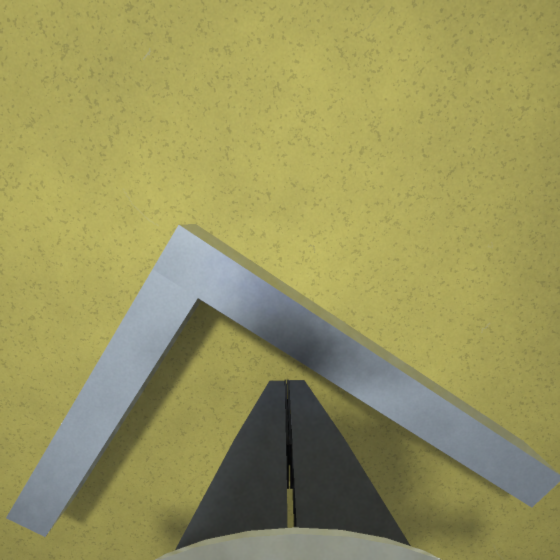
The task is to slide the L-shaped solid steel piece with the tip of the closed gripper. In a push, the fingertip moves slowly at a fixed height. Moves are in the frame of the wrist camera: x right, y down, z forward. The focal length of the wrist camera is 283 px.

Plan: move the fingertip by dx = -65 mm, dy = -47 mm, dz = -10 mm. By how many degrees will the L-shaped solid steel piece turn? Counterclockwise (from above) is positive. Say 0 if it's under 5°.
0

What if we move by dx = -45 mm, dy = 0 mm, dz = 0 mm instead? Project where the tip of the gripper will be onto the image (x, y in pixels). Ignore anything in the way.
(168, 397)
